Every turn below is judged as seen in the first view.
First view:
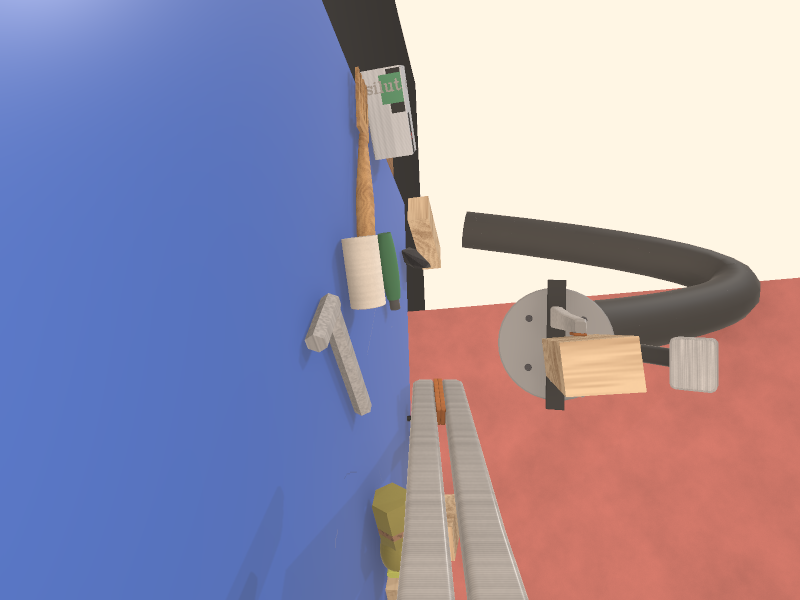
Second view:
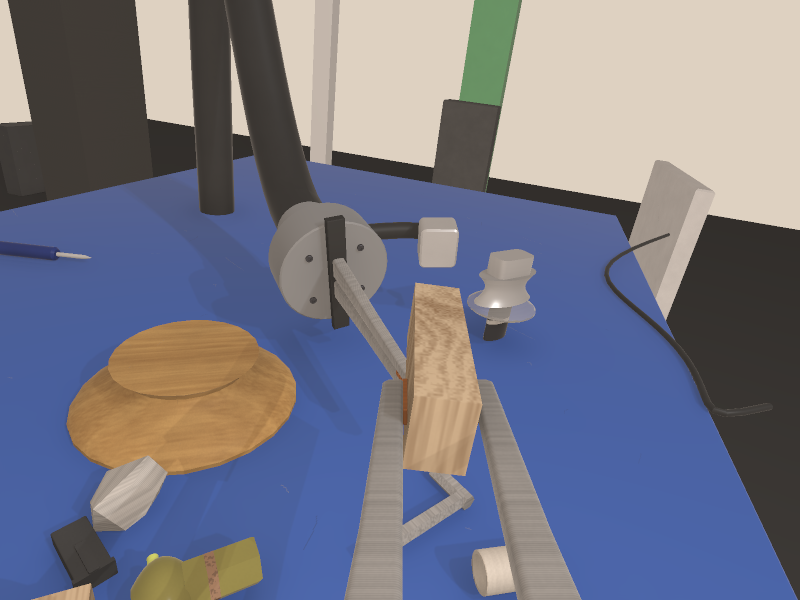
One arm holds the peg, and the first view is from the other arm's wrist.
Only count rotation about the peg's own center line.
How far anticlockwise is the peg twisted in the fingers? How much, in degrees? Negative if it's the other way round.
7
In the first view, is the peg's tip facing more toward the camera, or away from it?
toward
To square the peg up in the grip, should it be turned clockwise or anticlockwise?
clockwise
